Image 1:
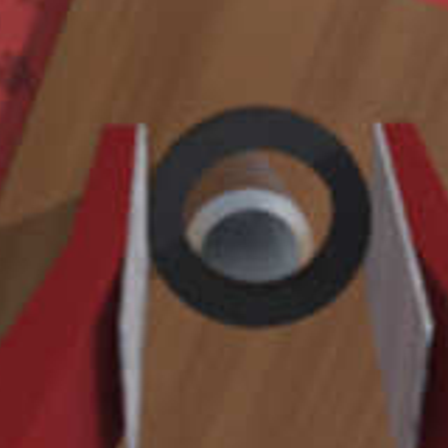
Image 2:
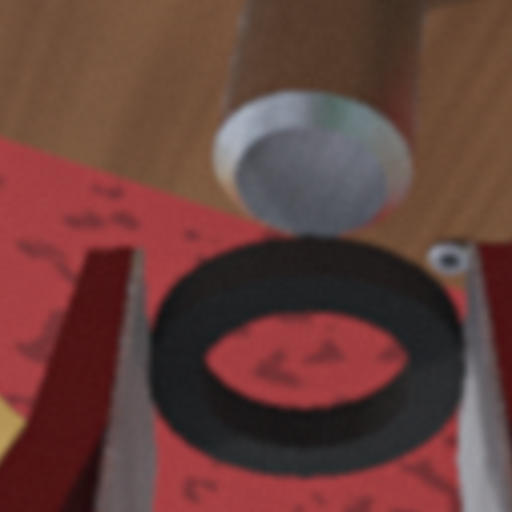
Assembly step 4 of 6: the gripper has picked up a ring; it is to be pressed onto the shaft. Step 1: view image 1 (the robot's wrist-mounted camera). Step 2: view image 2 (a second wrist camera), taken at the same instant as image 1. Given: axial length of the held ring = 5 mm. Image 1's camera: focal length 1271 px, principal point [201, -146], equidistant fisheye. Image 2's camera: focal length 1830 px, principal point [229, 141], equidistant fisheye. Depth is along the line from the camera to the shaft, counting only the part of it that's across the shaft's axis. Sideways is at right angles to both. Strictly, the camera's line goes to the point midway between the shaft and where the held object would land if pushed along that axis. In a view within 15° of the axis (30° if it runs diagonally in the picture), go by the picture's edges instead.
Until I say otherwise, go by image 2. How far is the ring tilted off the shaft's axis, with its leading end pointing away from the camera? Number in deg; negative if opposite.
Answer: 1

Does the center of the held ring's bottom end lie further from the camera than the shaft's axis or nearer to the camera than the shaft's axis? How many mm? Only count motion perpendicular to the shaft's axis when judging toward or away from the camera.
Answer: further, 9 mm

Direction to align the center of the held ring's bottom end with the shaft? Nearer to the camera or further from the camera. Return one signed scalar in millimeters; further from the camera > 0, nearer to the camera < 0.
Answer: -9

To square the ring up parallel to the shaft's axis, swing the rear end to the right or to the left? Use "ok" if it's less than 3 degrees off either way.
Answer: left

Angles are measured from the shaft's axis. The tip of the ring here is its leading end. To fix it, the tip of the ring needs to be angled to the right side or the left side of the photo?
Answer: It needs to be angled to the right side.

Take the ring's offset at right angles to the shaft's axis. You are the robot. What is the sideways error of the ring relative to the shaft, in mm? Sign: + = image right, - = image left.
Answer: +1 mm
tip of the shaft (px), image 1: [249, 256]
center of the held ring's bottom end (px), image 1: [257, 212]
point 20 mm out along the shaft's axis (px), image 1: [275, 310]
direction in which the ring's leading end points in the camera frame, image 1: [0.00, -0.01, 1.00]
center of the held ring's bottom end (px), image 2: [306, 341]
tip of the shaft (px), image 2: [310, 183]
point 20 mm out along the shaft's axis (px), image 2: [285, 361]
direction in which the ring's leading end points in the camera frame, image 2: [0.02, -0.68, 0.73]
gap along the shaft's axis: 10 mm
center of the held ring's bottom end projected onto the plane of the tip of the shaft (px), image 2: [318, 256]
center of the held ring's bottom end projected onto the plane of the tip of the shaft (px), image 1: [245, 190]

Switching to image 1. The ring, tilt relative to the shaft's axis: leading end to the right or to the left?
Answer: right
